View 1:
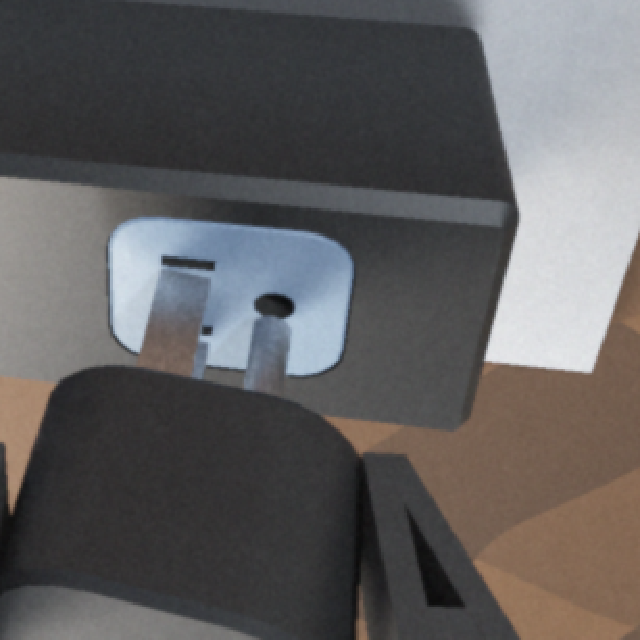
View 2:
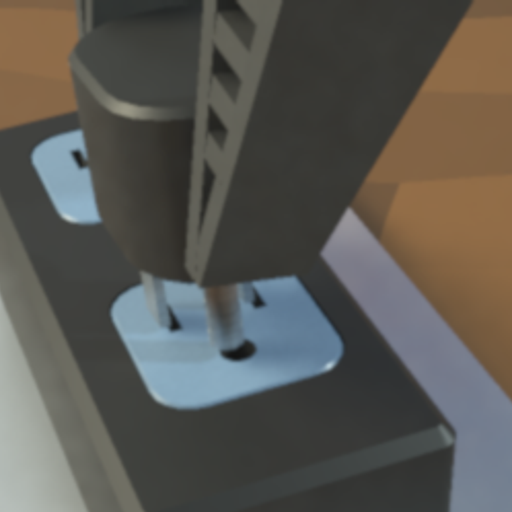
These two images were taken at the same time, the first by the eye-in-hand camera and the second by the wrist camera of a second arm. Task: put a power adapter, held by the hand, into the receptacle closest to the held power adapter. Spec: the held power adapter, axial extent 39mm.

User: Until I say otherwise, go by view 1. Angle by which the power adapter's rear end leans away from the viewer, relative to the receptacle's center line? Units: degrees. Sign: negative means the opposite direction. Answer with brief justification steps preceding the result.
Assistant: Tip at (226, 315)
30 mm back along its center line: (178, 570)
If it were straight, that would be at (208, 575)
The difference has a component of 1.2 px away from the viewer
At about 5.09 px/mm, that's 1.2 / 5.09 = 0.2 mm
Its rear end leans asin(0.2 / 30) = 0° that way
Answer: 0
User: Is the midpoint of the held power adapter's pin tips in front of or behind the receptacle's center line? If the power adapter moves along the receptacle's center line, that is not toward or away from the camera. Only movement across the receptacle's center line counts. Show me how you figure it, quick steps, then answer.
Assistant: View 1: tip at (226, 315), receptacle at (227, 301)
View 2: tip at (212, 323), receptacle at (223, 326)
Let g be the gap along the axis, d the offset away from view 1's camera, and s the offset to the right in view 1
s ≈ 0.0 mm
In view 1 it looks 1.7 mm out along the axis: 0.8 g + 0.6 d = 1.7
In view 2 it looks -1.5 mm across the axis (right is positive): -0.96 d + 0.29 s = -1.5
Solving: g = 1.0 mm, d = 1.6 mm
Answer: behind
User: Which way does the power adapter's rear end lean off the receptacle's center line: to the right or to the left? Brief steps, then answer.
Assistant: Tip at (226, 315)
30 mm back along its center line: (178, 570)
If it were straight, that would be at (208, 575)
The difference has a component of 30.9 px to the left
At about 9.88 px/mm, that's 30.9 / 9.88 = 3.1 mm
Its rear end leans asin(3.1 / 30) = 6° that way, so its tip points to the right
Answer: left
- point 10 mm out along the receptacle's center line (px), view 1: (222, 374)
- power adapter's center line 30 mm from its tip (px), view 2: (185, 120)
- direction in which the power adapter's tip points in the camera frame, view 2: [0.14, 0.77, 0.62]
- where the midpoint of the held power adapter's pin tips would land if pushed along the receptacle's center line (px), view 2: (213, 328)
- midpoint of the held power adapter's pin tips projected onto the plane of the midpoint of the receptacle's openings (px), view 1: (226, 308)
